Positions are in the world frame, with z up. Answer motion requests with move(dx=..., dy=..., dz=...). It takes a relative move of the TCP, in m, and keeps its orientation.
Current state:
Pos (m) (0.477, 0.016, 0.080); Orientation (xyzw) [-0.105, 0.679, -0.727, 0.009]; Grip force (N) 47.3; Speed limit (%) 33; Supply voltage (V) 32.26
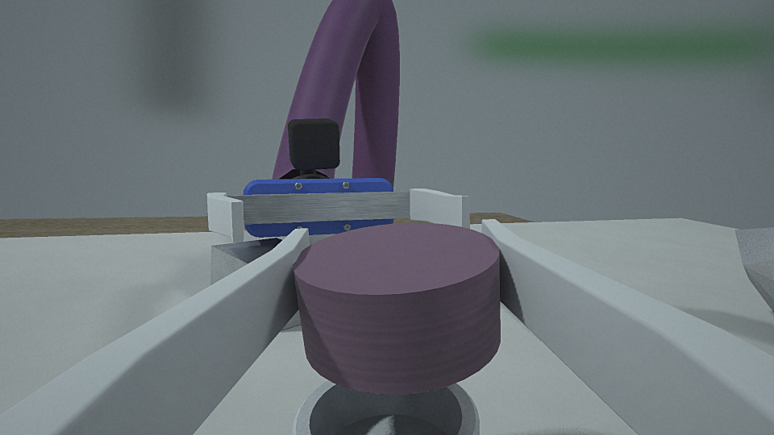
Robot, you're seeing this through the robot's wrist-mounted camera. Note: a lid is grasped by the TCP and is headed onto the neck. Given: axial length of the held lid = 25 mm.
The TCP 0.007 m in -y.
move(dx=0.000, dy=-0.007, dz=0.000)
